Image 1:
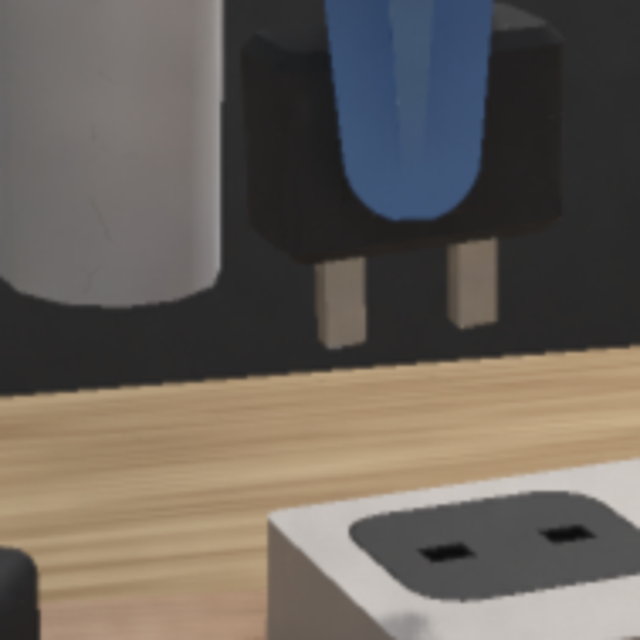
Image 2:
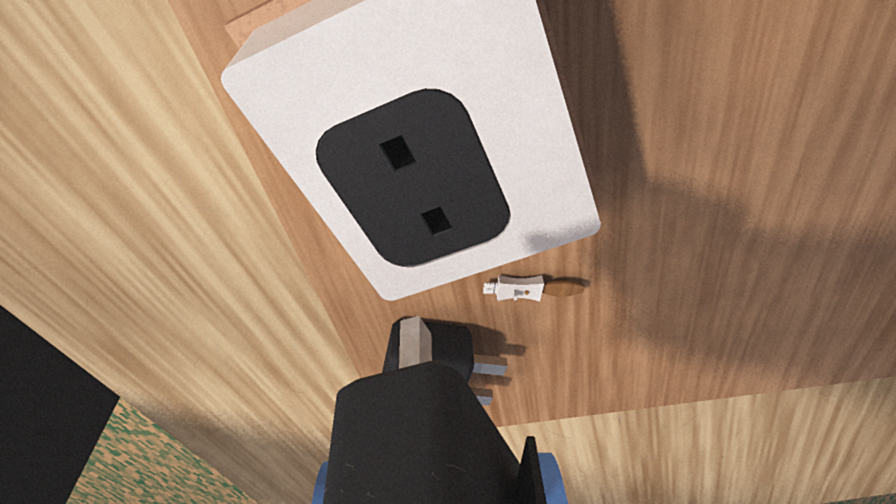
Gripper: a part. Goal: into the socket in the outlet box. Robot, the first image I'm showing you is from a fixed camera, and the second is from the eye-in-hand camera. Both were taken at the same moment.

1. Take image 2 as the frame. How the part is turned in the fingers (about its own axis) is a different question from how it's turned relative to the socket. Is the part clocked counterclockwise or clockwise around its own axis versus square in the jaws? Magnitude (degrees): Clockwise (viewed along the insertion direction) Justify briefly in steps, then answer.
Across its leading end, its midline runs from [427, 356] to [444, 352]
Square in the fingers, that would run from [426, 354] to [445, 353]
So it's rolled about 20° counterclockwise
Answer: 20° counterclockwise
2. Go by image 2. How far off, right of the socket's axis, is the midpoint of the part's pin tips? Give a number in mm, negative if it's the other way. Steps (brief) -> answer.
Leading end at [435, 354], socket at [418, 189]
Gap along the axis ≈ 36.6 mm
Pushed straight in, it lands at [433, 244]
Its miss has a component of 14.5 px right
Scale that way ≈ 3.89 px/mm
Offset = 14.5 / 3.89 = 3.7 mm
Answer: 3.7
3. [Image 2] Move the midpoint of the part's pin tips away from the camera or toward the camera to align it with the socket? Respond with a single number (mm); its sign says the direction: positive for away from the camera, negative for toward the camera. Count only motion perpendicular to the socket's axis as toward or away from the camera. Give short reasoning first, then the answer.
Image 2: leading end at [435, 354], socket at [418, 189]
Image 1: leading end at [408, 332], socket at [507, 543]
Let g be the gap along the axis, d the offset away from image 2's camera, and s the offset to the right in image 2
s ≈ 3.7 mm
In image 2 it looks 35.0 mm out along the axis: 0.56 g + 0.83 d - 0.02 s = 35.0
In image 1 it looks 31.8 mm out along the axis: 0.92 g - 0.03 d - 0.39 s = 31.8
Solving: g = 36.7 mm, d = 17.5 mm
Answer: -17.5
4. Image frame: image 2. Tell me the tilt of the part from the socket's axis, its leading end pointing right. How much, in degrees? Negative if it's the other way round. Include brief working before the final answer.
Leading end at [435, 354]
20 mm back along its center line: [438, 444]
If it were straight, that would be at [437, 441]
The difference has a component of 0.9 px right
At about 5.37 px/mm, that's 0.9 / 5.37 = 0.2 mm
Its rear end leans asin(0.2 / 20) = 1° that way, so its leading end points left
Answer: -1
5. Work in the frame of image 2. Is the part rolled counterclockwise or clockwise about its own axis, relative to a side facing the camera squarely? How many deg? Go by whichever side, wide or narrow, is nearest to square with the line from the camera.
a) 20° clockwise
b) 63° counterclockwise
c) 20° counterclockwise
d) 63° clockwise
c
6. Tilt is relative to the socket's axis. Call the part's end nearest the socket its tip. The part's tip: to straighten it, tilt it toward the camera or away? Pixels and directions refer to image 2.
Away, by 3°.
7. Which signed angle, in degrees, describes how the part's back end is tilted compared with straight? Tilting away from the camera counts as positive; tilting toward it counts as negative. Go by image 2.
+3°
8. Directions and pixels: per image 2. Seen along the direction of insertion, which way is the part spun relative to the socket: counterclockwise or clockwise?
It's spun clockwise.
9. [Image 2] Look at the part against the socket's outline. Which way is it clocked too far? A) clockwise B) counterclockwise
A
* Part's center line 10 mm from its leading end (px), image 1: [406, 270]
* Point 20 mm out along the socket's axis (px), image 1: [514, 427]
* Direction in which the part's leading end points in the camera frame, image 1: [0.02, 0.90, 0.43]
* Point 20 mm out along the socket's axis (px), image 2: [417, 242]
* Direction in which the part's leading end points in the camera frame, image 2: [-0.04, -0.70, 0.72]
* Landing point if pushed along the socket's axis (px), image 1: [400, 549]
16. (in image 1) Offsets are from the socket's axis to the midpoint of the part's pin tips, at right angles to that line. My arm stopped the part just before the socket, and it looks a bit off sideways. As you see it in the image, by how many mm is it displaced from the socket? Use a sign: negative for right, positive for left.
+17.3 mm
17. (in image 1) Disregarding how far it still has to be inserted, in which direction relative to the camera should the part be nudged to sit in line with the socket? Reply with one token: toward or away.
away
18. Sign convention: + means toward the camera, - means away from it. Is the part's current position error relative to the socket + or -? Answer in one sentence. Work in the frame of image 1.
The error is +.
